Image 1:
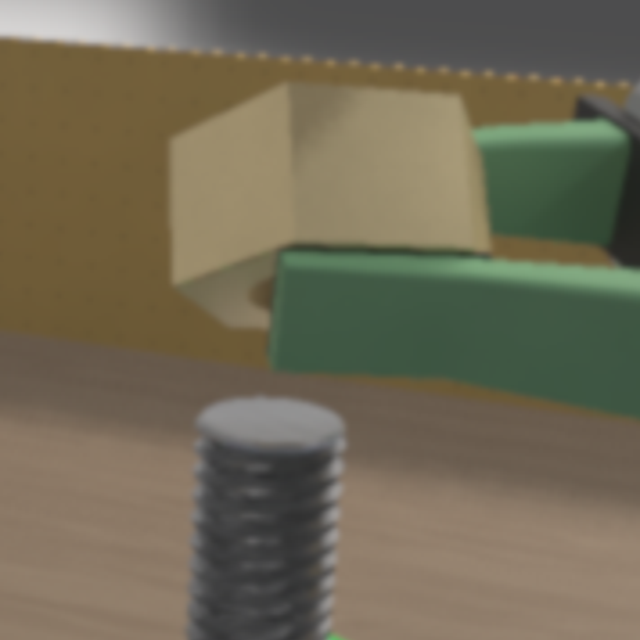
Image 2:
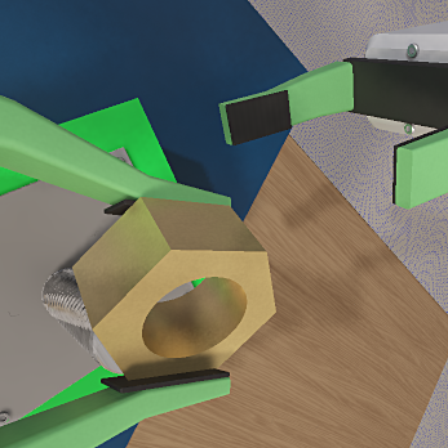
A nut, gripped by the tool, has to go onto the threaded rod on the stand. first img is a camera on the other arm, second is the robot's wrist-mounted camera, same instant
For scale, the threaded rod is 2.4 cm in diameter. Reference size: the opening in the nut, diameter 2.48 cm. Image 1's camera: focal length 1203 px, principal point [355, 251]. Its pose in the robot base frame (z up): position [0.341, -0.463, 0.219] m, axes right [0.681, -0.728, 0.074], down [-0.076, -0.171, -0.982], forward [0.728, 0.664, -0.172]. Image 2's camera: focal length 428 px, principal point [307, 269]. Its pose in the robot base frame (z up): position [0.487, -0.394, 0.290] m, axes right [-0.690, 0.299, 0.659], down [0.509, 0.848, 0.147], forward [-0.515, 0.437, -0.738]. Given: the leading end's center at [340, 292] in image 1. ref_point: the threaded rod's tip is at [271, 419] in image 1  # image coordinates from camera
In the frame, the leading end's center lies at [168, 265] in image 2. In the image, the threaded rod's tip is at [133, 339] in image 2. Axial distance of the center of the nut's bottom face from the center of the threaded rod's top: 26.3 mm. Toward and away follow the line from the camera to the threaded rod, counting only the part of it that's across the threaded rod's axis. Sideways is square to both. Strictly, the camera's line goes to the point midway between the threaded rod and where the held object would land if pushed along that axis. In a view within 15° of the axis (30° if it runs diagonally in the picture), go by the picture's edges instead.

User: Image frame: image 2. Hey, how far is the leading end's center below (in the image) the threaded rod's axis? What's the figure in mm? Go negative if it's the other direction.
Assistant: -22.2

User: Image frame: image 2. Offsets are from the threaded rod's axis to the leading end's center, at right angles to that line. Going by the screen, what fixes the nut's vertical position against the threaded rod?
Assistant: Bring it lower

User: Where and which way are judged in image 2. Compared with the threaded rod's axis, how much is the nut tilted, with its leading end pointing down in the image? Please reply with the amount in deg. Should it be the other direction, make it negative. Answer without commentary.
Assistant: -24.8

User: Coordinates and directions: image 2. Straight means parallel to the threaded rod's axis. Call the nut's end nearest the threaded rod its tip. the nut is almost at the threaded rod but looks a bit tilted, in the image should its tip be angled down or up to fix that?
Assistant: its tip should be angled down.

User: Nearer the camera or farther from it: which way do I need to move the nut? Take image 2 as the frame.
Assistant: Farther from it.

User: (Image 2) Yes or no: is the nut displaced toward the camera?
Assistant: Yes
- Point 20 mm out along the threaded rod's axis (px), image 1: [279, 294]
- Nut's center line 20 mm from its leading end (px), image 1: [332, 152]
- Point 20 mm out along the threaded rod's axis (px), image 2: [159, 358]
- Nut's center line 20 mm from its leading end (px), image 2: [197, 318]
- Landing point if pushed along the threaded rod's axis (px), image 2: [131, 253]
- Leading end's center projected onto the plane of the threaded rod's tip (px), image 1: [326, 481]

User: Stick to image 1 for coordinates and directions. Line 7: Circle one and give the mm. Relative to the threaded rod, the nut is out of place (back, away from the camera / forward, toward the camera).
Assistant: Forward, toward the camera, 25.6 mm

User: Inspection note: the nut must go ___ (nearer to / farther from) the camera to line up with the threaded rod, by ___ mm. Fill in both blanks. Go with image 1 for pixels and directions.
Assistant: Farther from, 25.6 mm
